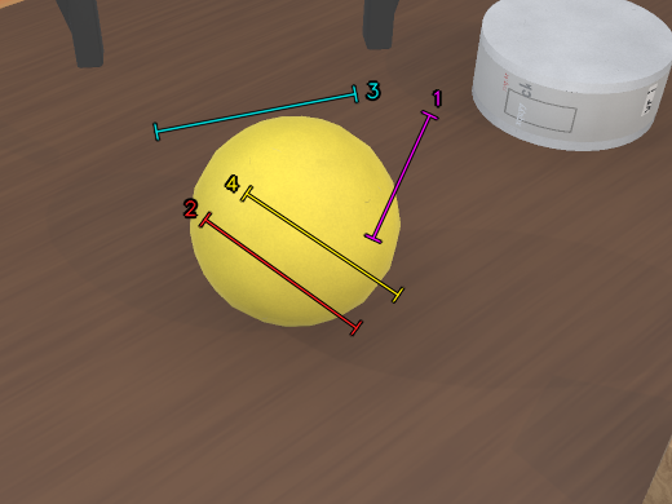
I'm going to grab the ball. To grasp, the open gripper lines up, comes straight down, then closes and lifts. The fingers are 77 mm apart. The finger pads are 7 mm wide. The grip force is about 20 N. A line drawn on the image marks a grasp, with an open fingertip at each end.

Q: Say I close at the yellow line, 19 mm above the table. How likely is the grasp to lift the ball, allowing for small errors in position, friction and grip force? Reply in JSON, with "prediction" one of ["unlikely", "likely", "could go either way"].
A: {"prediction": "likely"}
